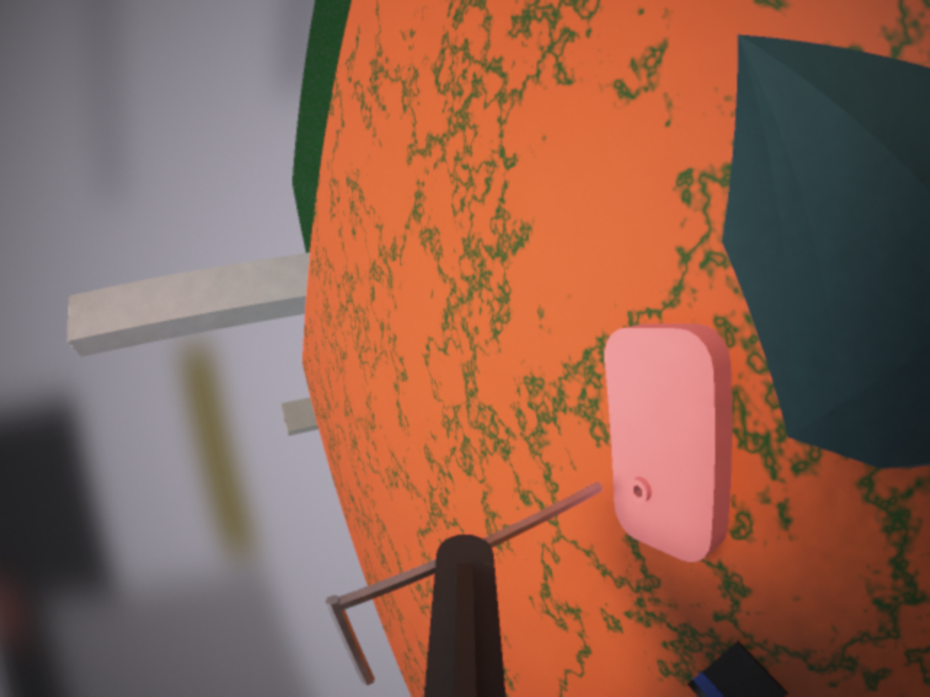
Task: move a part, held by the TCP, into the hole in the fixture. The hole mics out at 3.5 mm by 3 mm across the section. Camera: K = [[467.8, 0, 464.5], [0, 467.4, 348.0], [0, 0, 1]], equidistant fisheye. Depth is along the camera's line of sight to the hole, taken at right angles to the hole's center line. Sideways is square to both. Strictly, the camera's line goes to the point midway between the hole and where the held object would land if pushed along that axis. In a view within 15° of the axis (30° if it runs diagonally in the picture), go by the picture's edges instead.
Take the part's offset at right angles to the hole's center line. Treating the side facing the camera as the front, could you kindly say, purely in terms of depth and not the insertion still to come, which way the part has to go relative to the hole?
Toward the front

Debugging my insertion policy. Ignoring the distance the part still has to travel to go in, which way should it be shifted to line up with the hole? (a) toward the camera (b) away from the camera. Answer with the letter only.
a

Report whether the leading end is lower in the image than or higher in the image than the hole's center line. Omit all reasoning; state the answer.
Higher

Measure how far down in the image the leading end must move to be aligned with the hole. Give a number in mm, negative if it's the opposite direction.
+5.5

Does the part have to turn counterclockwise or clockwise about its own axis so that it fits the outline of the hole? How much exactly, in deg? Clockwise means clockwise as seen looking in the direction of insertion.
Can't tell exactly from this view: somewhere between 18° clockwise and 24° counterclockwise. I'd look again from closer, or from another side.
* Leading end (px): [599, 486]
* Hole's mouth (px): [637, 491]
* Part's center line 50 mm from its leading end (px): [417, 573]
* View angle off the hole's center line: 50°

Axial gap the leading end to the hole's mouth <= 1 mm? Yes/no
No
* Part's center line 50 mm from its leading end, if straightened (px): [412, 561]
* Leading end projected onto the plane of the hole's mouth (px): [614, 479]
